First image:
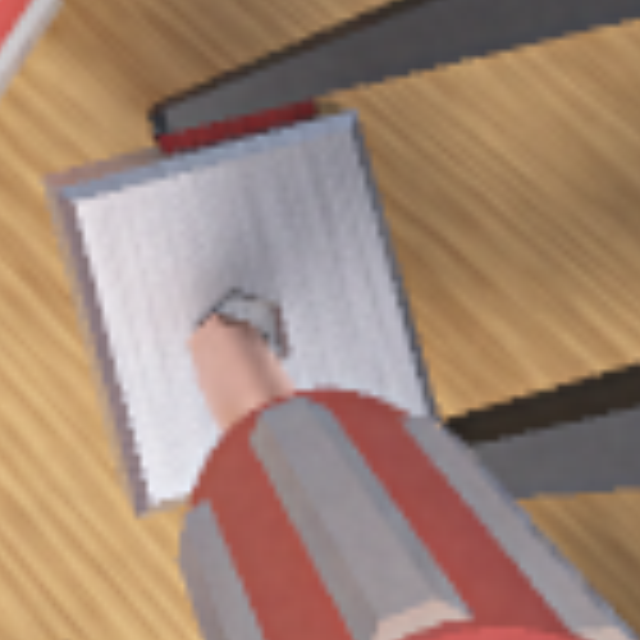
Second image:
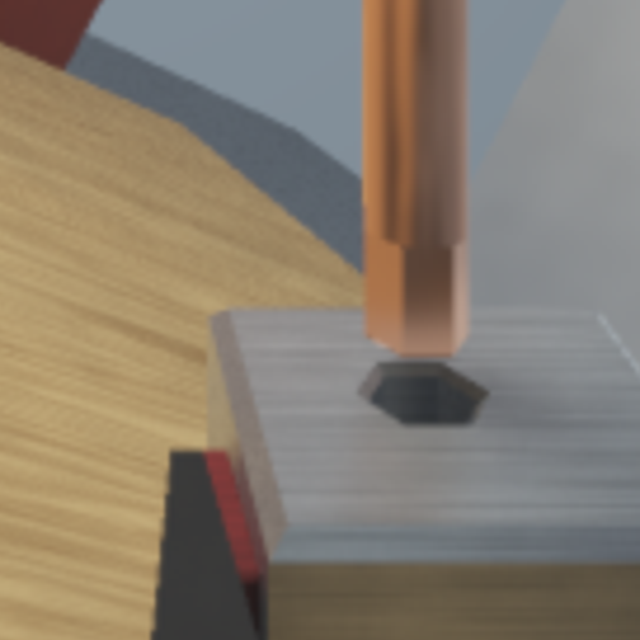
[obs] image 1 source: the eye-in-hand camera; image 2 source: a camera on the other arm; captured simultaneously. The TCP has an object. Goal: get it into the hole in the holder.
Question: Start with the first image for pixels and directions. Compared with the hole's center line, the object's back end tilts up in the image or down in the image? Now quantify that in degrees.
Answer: 1° down
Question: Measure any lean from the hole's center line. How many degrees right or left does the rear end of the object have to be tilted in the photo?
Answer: 4° right.
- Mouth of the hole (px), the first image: (243, 339)
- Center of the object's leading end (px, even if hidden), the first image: (224, 350)
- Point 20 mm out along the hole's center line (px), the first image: (281, 373)
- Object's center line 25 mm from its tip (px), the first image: (252, 399)
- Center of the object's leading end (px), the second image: (416, 341)
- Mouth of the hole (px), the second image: (423, 392)
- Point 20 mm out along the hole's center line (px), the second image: (426, 170)
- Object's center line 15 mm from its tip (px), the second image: (415, 172)
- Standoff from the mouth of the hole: 0.0031 m
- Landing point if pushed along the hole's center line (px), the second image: (415, 374)
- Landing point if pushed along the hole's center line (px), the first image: (218, 345)
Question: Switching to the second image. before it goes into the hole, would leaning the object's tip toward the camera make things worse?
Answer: yes
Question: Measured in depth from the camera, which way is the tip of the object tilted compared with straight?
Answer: Toward the camera
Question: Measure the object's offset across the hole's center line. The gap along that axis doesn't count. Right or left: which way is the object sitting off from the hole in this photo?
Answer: left
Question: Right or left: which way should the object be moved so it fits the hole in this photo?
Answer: right
